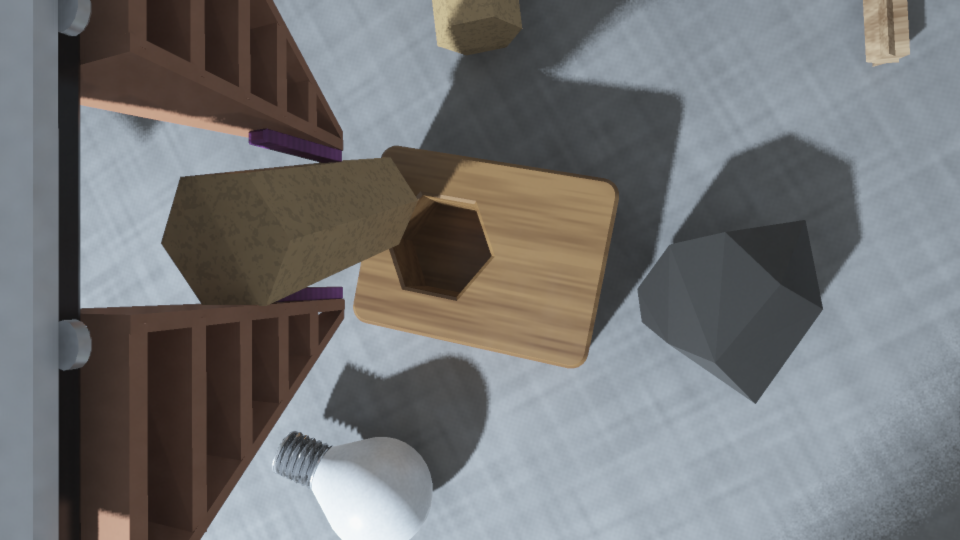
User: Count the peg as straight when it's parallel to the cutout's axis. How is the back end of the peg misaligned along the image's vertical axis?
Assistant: Tilted down

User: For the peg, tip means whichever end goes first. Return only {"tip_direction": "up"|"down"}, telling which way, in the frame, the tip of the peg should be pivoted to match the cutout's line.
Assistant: {"tip_direction": "down"}

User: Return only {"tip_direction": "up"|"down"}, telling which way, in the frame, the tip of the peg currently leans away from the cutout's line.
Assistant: {"tip_direction": "up"}

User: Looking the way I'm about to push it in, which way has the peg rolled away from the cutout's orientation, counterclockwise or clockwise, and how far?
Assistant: Counterclockwise, 12°.

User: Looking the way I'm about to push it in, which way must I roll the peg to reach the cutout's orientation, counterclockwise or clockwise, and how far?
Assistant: Clockwise, 12°.

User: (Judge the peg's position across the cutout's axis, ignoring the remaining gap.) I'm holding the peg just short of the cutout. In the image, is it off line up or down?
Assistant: up

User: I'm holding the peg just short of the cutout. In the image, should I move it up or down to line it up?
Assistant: down

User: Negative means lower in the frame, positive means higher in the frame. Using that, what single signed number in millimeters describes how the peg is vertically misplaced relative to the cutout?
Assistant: +5.5 mm

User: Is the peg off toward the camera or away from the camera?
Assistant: away from the camera

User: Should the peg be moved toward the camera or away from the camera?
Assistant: toward the camera
